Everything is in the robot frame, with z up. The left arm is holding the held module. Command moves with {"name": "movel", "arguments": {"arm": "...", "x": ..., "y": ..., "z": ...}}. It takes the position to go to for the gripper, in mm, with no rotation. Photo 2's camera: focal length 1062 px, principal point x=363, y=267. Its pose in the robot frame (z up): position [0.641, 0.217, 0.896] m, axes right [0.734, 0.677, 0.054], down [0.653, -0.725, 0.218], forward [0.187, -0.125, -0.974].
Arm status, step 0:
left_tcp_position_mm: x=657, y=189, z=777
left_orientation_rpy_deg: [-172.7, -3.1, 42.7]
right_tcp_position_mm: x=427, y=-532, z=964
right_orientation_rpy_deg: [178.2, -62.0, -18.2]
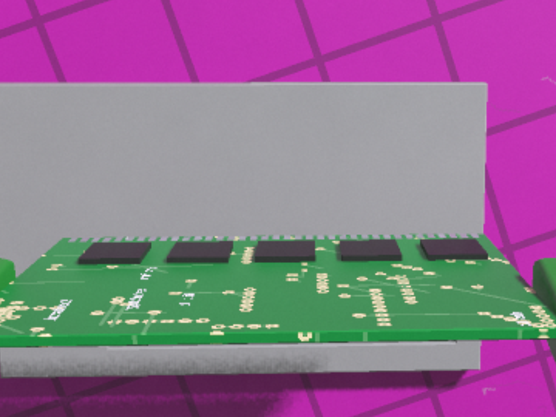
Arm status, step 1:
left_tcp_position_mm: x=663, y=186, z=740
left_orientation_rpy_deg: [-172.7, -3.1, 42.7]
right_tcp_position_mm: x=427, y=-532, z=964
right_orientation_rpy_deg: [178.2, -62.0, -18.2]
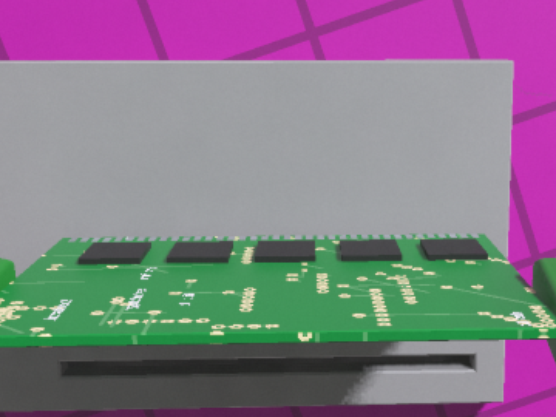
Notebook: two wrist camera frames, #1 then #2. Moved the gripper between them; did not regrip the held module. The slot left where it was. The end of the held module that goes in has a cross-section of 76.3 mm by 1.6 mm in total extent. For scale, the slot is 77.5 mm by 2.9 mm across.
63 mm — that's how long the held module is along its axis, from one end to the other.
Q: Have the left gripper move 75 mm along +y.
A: {"name": "movel", "arguments": {"arm": "left", "x": 663, "y": 261, "z": 740}}
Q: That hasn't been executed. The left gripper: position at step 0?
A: x=657, y=189, z=777
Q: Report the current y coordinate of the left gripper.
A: 186 mm
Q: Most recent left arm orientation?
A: [-172.7, -3.1, 42.7]
